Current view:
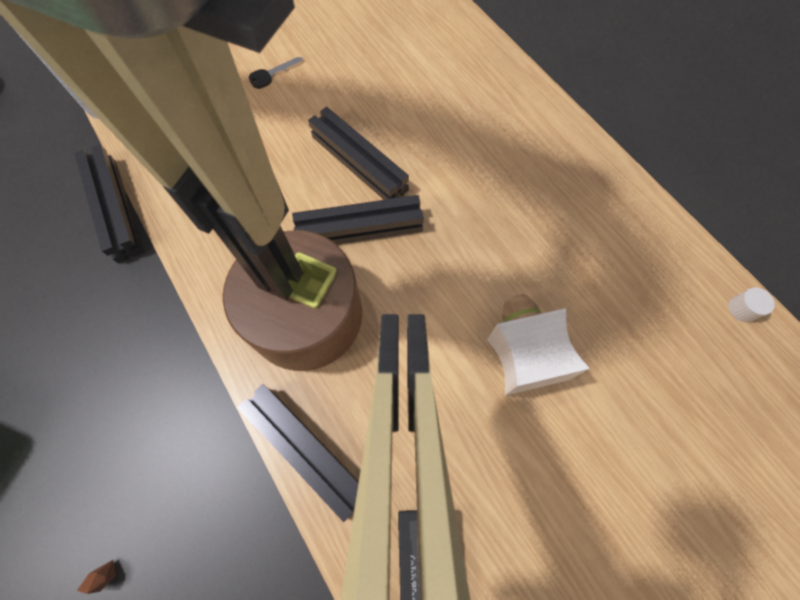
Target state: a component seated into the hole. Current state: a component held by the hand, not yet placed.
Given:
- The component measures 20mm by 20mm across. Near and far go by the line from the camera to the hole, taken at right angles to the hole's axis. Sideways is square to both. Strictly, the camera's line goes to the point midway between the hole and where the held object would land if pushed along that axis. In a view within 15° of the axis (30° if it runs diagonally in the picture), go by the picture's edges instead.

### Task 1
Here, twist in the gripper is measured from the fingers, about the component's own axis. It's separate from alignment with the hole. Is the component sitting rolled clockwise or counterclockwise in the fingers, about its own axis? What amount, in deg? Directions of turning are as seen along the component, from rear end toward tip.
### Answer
0°
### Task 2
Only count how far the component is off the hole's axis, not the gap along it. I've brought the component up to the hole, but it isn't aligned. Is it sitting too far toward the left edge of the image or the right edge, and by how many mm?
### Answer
The left edge, 13.4 mm
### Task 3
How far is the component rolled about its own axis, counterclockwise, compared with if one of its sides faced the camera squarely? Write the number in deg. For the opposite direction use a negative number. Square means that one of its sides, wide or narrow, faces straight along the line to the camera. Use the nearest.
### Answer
32
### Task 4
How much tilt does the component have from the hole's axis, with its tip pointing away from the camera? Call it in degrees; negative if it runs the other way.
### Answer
0
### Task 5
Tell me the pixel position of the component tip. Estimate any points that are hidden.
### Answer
[281, 280]
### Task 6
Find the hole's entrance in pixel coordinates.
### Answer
[306, 278]
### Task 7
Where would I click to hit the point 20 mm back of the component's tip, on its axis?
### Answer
[272, 266]
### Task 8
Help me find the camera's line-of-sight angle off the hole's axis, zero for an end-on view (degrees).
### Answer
26
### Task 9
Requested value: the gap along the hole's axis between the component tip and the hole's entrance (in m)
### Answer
0.0001
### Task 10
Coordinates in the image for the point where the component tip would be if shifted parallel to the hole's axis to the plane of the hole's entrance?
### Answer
[281, 280]
